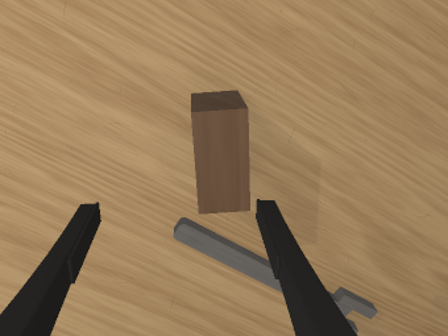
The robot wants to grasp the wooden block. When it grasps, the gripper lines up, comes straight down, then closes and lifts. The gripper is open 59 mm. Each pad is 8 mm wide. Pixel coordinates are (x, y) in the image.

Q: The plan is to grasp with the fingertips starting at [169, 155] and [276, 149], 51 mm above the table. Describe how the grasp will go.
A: The fingers miss it, and close on air.
